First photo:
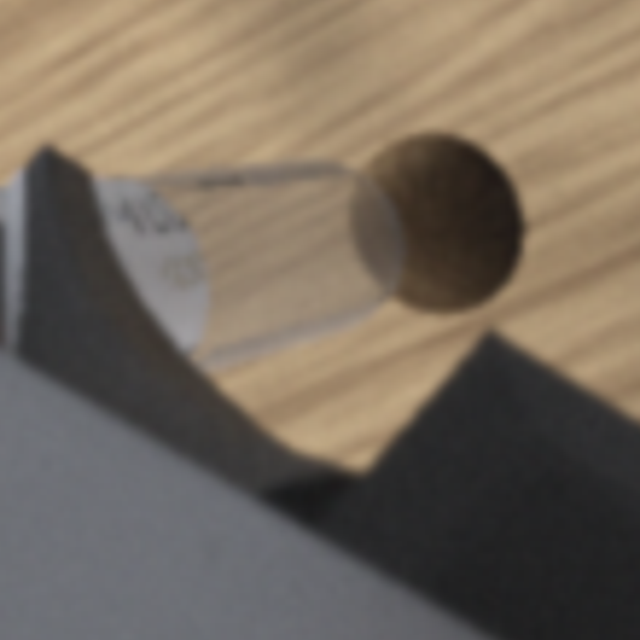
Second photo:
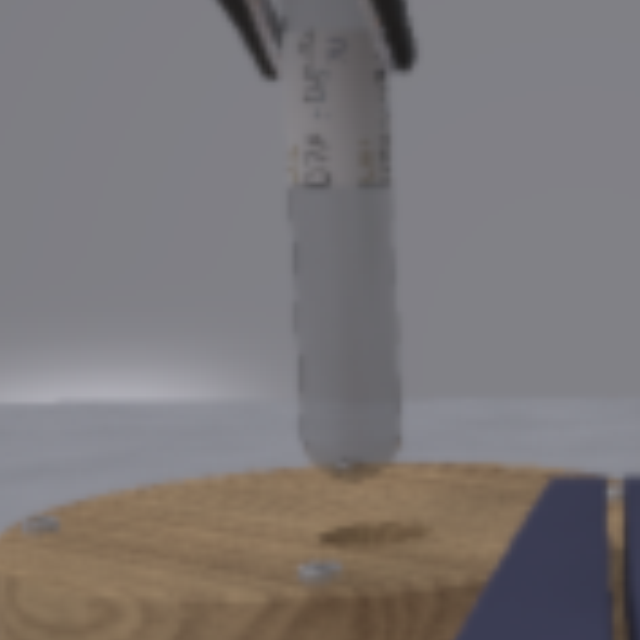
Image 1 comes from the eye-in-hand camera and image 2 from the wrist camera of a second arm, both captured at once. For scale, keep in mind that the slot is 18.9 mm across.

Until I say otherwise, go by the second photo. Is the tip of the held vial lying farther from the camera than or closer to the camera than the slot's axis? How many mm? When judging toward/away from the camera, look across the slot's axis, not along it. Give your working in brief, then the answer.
The second photo: tip at (353, 479), slot at (375, 534)
The first photo: tip at (347, 239), slot at (435, 222)
Let g be the gap along the axis, d the offset away from the second photo's camera, and s the offset to the right in the second photo
s ≈ -3.2 mm
In the second photo it looks 9.4 mm out along the axis: 0.98 g + 0.2 d = 9.4
In the first photo it looks 9.0 mm out along the axis: 0.33 g + 0.81 d - 0.48 s = 9.0
Solving: g = 8.4 mm, d = 5.8 mm
Final answer: 5.8 mm farther
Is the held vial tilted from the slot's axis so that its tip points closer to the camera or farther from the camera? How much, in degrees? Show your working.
If it were straight, the held vial would be seen about 81° from end-on
It's seen about 81° from end-on
Its back end leans 81 - 81 = 0°
Final answer: 0 deg
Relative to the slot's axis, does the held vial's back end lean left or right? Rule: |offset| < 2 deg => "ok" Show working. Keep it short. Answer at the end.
Tip at (353, 479)
50 mm back along its center line: (340, 183)
If it were straight, that would be at (340, 183)
The difference has a component of 0.5 px right
At about 6.09 px/mm, that's 0.5 / 6.09 = 0.1 mm
Its back end leans asin(0.1 / 50) = 0° that way
Final answer: ok
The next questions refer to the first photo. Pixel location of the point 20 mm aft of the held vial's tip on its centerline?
(266, 255)
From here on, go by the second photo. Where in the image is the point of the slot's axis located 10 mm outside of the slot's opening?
(372, 474)
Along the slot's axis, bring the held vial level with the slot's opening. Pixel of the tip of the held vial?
(356, 528)
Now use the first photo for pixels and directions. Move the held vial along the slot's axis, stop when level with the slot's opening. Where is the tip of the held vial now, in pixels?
(377, 233)
